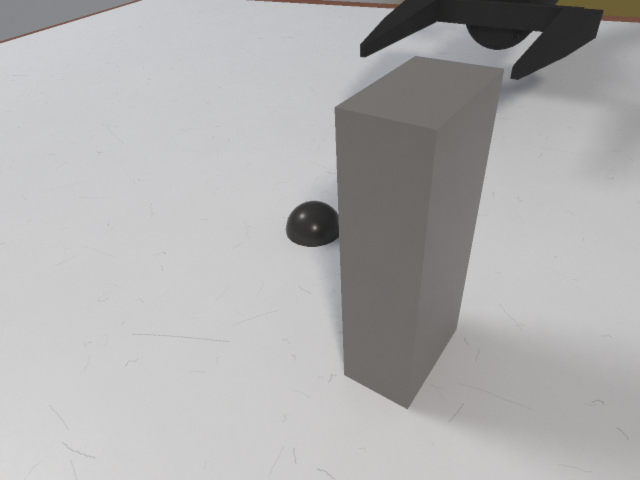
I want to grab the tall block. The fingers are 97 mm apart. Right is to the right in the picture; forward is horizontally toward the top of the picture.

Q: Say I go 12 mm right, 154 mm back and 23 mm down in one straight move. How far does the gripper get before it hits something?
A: All the way
